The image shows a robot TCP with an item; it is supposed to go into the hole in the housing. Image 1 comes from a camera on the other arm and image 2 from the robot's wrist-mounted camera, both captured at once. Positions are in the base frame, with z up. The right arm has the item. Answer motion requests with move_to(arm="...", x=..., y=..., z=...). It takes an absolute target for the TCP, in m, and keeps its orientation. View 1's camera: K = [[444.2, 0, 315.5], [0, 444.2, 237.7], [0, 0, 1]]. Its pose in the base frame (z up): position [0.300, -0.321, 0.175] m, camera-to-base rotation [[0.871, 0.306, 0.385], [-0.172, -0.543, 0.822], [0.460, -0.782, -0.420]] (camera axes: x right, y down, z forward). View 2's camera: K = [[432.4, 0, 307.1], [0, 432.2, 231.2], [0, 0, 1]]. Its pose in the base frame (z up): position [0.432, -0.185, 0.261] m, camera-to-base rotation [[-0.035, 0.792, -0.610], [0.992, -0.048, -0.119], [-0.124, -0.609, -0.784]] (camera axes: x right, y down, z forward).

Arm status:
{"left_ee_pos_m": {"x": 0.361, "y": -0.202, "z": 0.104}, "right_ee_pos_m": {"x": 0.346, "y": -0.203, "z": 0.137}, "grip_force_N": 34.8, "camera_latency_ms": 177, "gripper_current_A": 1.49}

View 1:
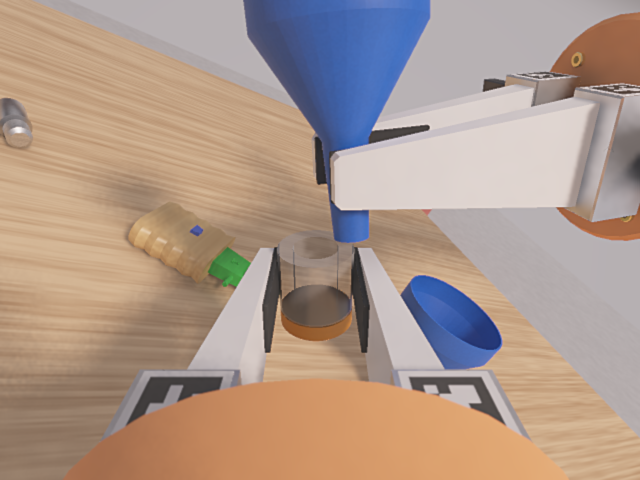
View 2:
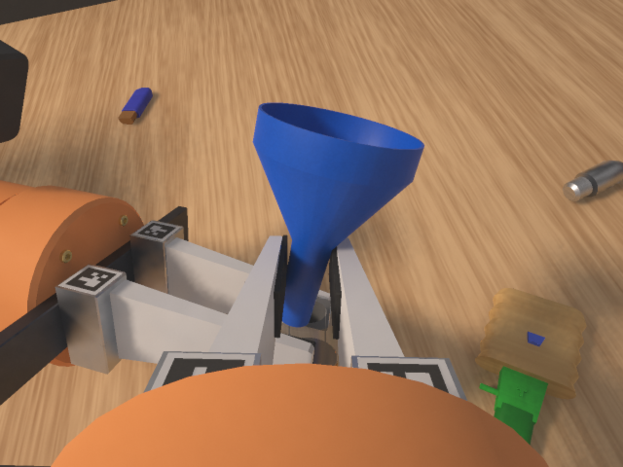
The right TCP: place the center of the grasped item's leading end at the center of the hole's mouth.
move_to(arm="right", x=0.339, y=-0.200, z=0.128)

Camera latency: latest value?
177 ms

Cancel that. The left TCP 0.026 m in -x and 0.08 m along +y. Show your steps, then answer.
Now at {"x": 0.361, "y": -0.202, "z": 0.104}
Move by {"x": -0.026, "y": 0.080, "z": 0.000}
x: 0.361 - 0.026 = 0.335
y: -0.202 + 0.080 = -0.122
z: 0.104 + 0.000 = 0.104
Answer: move_to(arm="left", x=0.335, y=-0.122, z=0.104)
